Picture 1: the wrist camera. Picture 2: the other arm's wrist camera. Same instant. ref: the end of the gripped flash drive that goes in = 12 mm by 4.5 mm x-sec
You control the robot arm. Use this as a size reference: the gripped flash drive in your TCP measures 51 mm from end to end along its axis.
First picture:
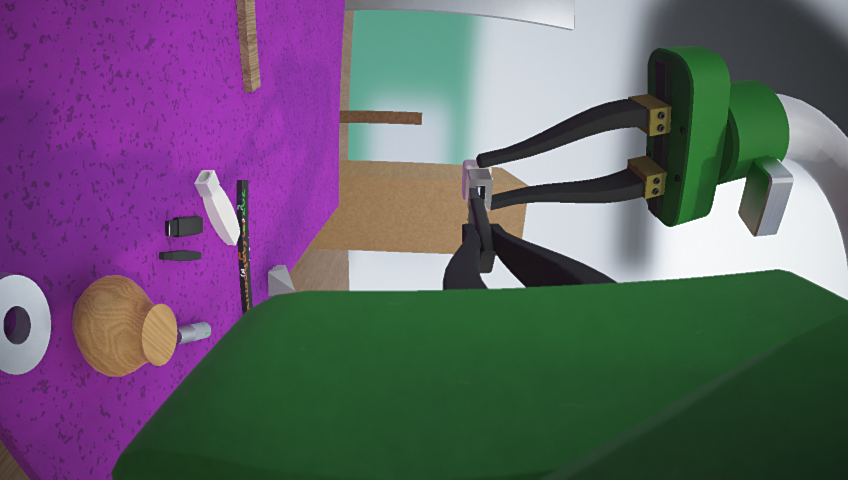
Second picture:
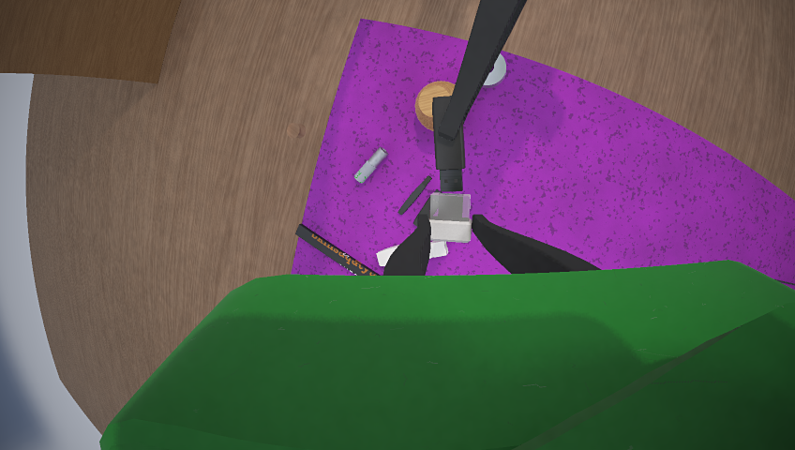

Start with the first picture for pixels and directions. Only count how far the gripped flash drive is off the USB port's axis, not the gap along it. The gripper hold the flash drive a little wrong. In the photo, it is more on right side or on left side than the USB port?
Left side

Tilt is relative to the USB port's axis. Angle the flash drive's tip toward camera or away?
away

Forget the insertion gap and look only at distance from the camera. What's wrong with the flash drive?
Too close to the camera.

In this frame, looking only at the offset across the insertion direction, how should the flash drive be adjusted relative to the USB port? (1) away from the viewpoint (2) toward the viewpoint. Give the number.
1

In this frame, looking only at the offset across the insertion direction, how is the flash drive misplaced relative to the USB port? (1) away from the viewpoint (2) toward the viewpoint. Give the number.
2
